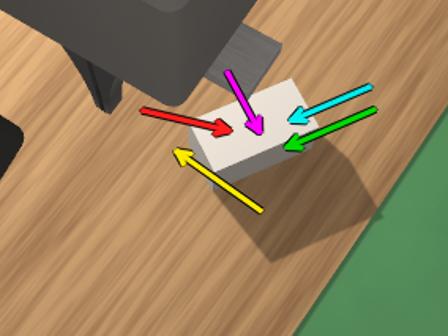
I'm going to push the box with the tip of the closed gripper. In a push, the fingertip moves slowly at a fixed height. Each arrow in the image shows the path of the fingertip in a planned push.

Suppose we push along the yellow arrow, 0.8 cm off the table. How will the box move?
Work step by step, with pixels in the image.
The push goes from (260, 210) to (176, 151).
In the image, it goes mostly left.
The center of mass is at (251, 135). Projected to the push's height, it's at (250, 140).
The push's line passes below the center of mass.
Pushing left, below the center of mass, turns it clockwise.
Answer: It slides, and turns clockwise by about 35° (seen from above).
